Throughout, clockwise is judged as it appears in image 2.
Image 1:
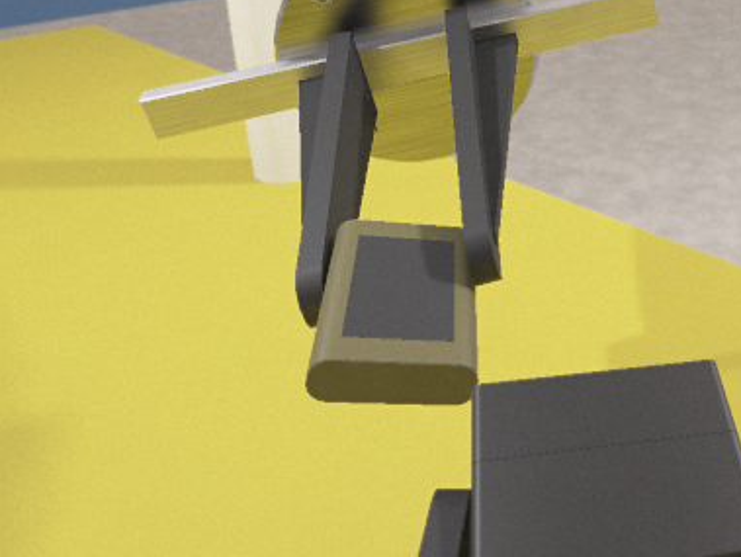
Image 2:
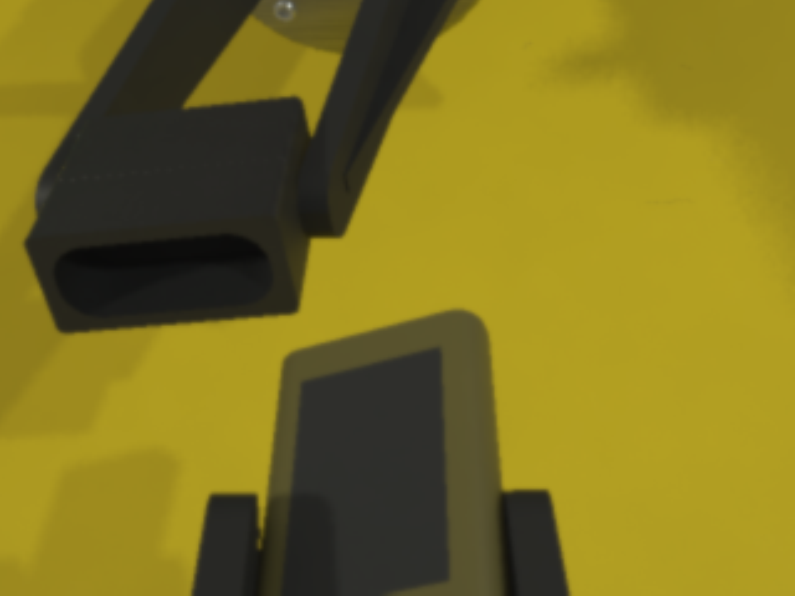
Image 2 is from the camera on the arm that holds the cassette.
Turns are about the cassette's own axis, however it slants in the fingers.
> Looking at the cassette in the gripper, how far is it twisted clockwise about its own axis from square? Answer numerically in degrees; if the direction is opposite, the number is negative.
-21
